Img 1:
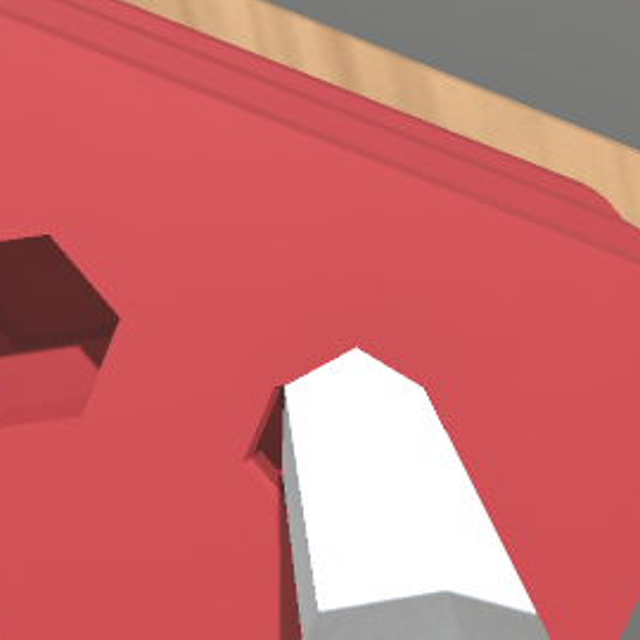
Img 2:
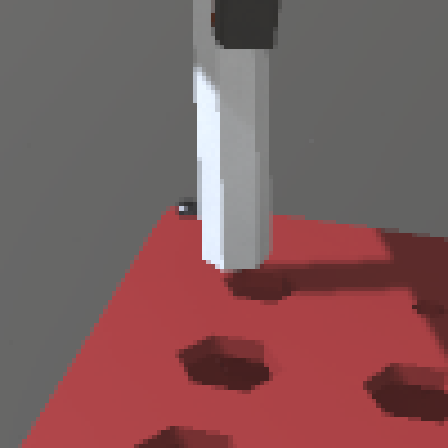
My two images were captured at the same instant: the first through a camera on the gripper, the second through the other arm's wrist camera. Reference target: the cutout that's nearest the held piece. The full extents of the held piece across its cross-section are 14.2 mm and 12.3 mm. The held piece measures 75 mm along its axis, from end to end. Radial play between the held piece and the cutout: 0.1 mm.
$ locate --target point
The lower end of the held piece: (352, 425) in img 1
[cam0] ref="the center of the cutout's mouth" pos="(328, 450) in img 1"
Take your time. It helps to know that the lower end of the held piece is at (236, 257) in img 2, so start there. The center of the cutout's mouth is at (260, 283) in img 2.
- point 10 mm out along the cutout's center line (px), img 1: (333, 506)
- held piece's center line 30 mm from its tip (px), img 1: (405, 604)
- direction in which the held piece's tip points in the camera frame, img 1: [-0.07, -0.07, 1.00]
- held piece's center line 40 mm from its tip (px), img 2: (231, 69)
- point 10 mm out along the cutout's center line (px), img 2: (264, 240)
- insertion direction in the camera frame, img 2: [-0.03, 0.93, 0.38]
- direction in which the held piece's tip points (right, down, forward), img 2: [0.05, 0.94, 0.35]
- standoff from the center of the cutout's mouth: 5.3 mm
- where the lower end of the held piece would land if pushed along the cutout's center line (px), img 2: (234, 280)
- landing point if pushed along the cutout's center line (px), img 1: (348, 399)
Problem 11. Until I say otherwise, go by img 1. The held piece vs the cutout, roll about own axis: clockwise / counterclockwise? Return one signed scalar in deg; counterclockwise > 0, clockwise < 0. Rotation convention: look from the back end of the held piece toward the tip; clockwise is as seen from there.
+20
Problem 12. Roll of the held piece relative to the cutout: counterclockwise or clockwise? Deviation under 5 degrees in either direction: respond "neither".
counterclockwise
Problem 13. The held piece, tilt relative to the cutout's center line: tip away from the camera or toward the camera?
away
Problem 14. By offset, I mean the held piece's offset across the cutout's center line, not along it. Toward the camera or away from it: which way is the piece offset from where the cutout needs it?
Toward
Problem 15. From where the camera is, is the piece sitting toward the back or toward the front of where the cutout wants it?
front
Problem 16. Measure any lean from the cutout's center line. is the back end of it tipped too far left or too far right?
right
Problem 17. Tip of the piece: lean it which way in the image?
Right
